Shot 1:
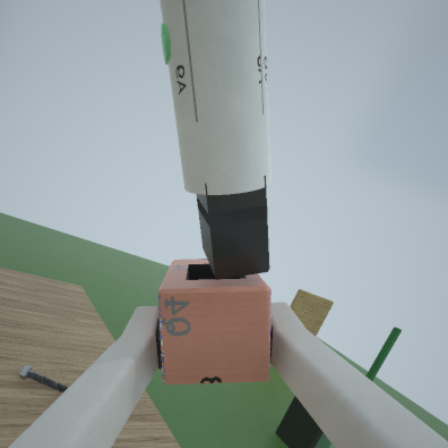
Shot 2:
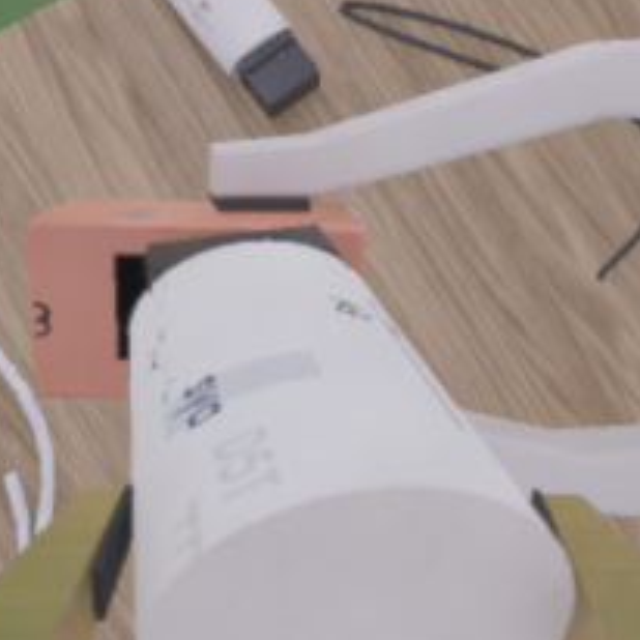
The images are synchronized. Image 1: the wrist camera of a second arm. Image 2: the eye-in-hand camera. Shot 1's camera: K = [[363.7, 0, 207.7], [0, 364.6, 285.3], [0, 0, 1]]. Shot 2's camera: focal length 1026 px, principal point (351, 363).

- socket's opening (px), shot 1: (214, 270)
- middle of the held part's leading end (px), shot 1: (233, 261)
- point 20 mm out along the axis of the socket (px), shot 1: (213, 211)
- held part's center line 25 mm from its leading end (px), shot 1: (226, 183)
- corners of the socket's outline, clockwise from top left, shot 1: (188, 264), (236, 263), (246, 278), (185, 280)
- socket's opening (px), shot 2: (203, 308)
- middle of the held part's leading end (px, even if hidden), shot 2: (236, 279)
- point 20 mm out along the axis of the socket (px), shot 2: (187, 338)
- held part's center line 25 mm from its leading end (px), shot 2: (254, 328)
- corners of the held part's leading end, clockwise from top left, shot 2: (149, 243), (311, 224), (319, 313), (162, 333)
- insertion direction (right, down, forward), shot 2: [-0.01, -0.27, 0.96]
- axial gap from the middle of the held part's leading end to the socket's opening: 4 mm
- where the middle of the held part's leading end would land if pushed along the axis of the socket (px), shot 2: (239, 274)
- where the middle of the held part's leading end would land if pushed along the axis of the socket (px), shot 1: (233, 273)
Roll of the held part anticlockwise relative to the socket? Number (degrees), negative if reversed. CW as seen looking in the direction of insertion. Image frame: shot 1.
6
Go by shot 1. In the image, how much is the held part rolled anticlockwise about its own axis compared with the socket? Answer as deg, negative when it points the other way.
6
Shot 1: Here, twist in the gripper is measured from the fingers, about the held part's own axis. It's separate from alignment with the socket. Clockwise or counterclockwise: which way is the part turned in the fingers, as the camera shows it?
counterclockwise
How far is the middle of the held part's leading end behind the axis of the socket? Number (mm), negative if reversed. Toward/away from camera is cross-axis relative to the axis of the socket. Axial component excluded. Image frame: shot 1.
-6
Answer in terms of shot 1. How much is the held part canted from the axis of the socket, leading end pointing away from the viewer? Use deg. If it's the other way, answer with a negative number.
12
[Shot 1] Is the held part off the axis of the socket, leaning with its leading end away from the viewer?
yes
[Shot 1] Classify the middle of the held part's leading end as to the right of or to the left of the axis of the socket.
right
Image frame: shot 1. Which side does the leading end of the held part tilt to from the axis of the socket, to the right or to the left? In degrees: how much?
4° right
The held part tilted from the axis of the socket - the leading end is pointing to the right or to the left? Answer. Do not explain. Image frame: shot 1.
right
